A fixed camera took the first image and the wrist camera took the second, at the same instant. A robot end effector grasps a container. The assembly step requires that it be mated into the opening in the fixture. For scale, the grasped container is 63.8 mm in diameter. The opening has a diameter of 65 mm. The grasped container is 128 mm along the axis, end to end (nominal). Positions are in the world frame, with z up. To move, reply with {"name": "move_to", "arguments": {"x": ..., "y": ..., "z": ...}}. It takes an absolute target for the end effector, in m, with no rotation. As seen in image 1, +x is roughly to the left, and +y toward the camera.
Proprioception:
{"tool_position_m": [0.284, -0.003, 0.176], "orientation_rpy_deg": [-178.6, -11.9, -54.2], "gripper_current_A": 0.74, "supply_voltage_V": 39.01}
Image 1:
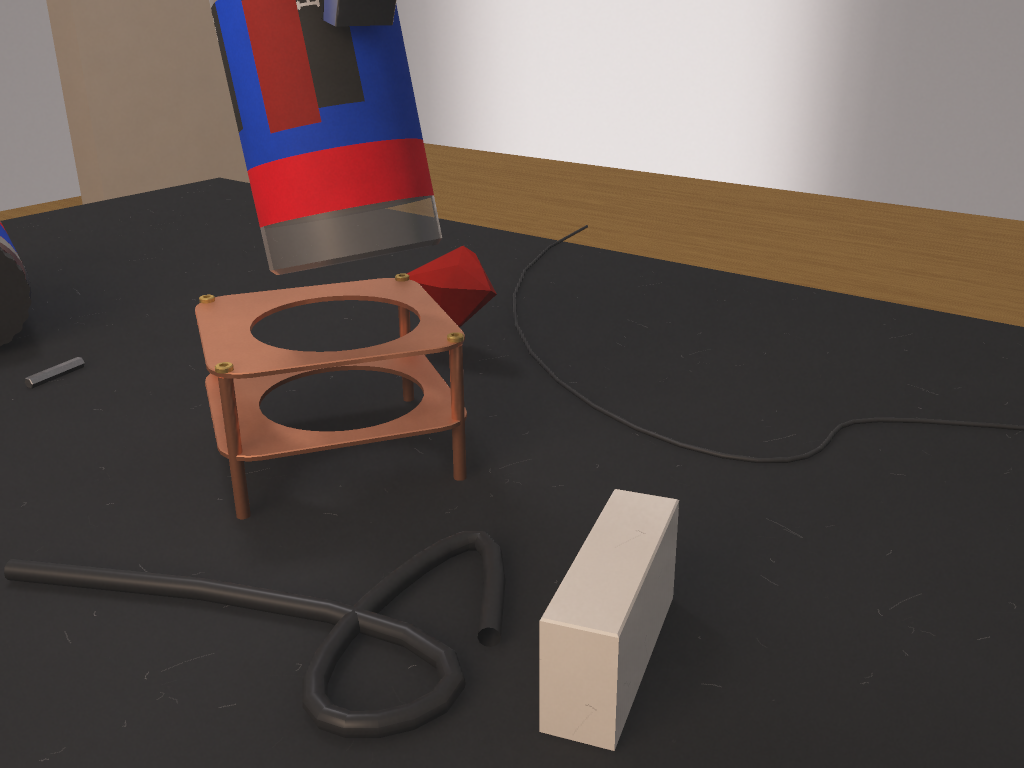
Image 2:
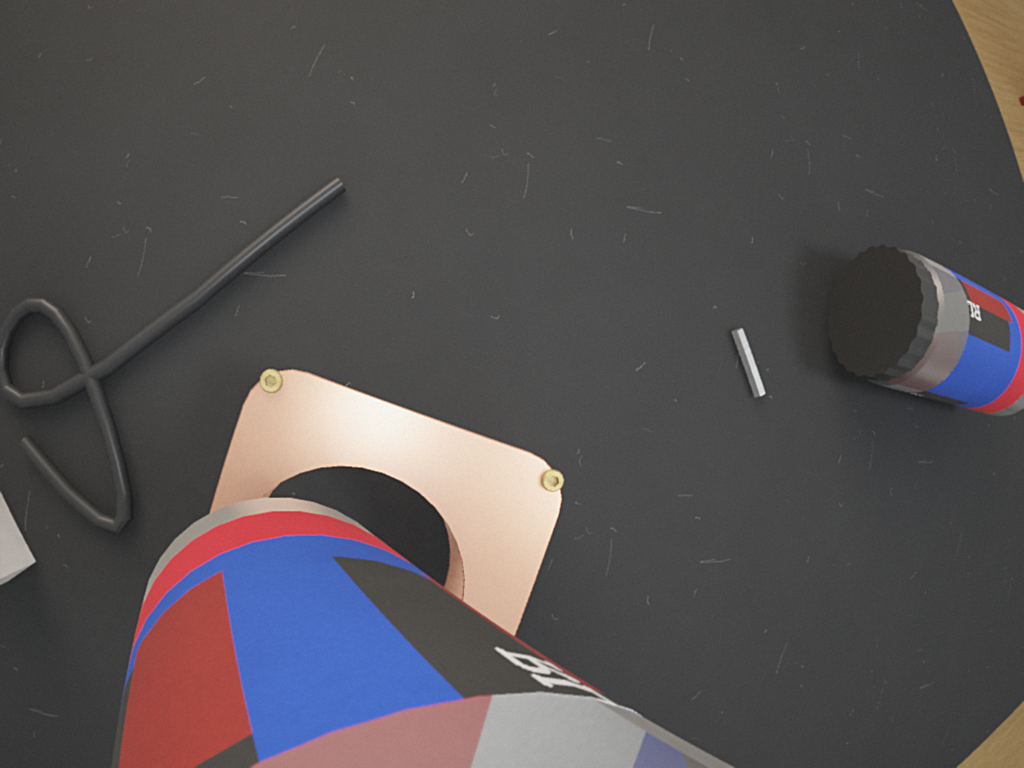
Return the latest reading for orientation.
[-178.6, -11.9, -54.2]
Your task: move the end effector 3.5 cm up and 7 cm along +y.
{"name": "move_to", "arguments": {"x": 0.284, "y": 0.067, "z": 0.211}}
